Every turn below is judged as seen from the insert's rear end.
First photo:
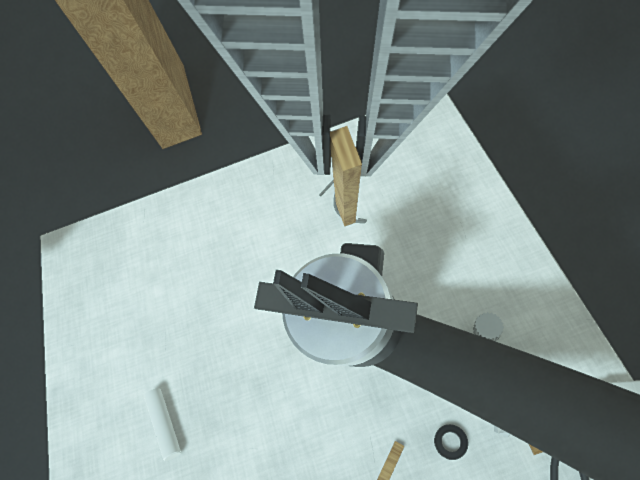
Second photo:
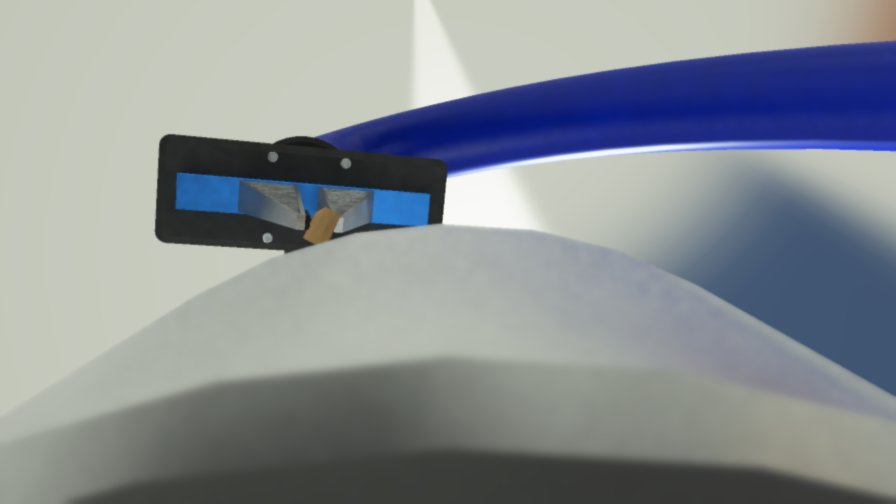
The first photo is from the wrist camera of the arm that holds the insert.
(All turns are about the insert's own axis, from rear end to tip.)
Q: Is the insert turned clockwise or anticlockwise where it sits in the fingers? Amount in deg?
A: 22° anticlockwise
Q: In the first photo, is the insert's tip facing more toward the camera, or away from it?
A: Away
